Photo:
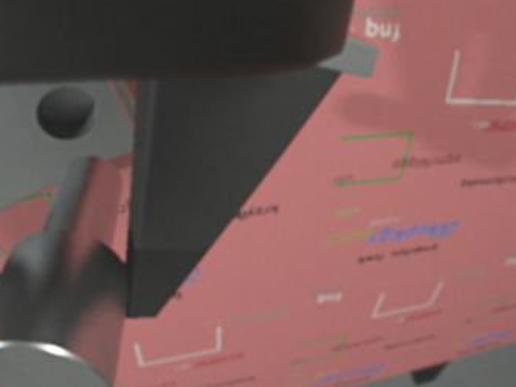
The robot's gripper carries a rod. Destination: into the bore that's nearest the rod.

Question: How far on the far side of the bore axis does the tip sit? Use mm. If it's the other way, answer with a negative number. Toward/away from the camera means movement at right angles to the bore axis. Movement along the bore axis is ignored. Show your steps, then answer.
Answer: Tip at [91, 181], bore at [66, 113]
Gap along the axis ≈ 32.1 mm
Pushed straight in, it lands at [84, 131]
Its miss has a component of 19.3 px to the far side
Scale that way ≈ 2.72 px/mm
Offset = 19.3 / 2.72 = 7.1 mm
So: 7.1
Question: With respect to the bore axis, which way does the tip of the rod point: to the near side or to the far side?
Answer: Near side
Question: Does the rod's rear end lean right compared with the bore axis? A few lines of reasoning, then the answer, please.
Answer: Tip at [91, 181]
50 mm back along its center line: [54, 326]
If it were straight, that would be at [110, 319]
The difference has a component of 57.4 px left
At about 5.06 px/mm, that's 57.4 / 5.06 = 11.3 mm
Its rear end leans asin(11.3 / 50) = 13° that way, so its tip points right
So: No
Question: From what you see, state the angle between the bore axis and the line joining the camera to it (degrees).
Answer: 24
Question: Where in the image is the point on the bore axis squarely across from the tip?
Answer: [71, 161]
